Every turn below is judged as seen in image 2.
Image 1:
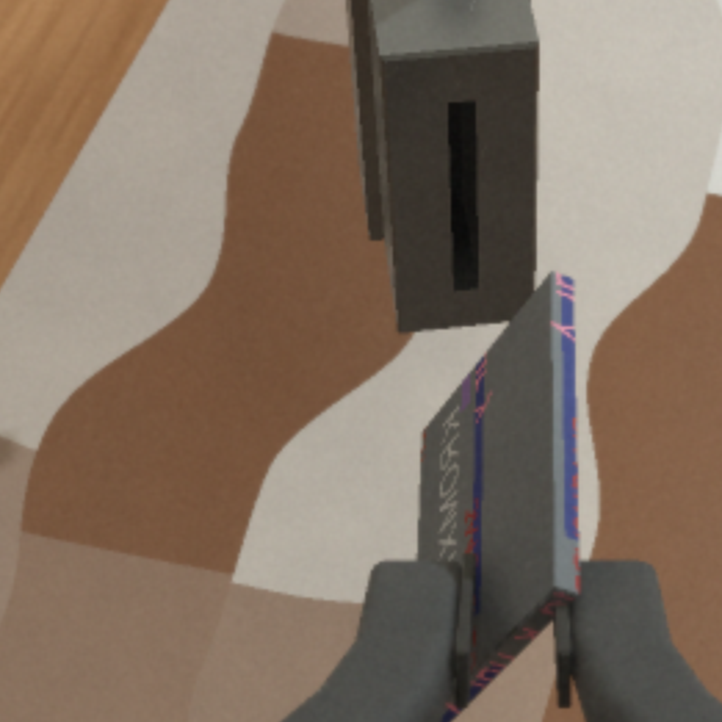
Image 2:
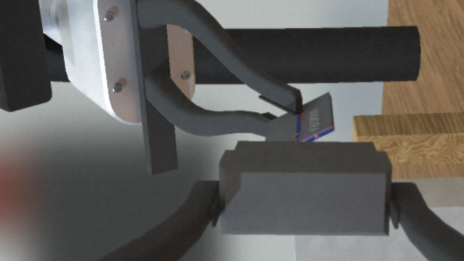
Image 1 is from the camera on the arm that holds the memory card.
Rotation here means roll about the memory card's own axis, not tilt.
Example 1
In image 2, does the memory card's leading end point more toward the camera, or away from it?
toward

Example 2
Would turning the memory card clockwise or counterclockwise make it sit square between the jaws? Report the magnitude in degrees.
clockwise, 28°

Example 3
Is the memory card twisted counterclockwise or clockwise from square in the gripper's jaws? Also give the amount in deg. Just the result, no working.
counterclockwise, 28°

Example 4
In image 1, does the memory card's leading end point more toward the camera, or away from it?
away
